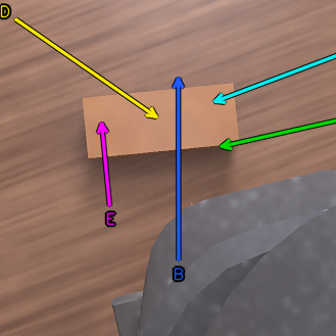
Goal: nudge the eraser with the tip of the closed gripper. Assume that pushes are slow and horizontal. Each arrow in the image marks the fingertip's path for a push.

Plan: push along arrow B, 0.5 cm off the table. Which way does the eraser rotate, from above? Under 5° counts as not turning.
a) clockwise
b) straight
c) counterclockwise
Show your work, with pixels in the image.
The push goes from (178, 259) to (178, 78).
In the image, it goes mostly up.
The center of mass is at (160, 122).
The push's line passes right of the center of mass.
Pushing up, right of the center of mass, turns it counterclockwise.
Answer: c
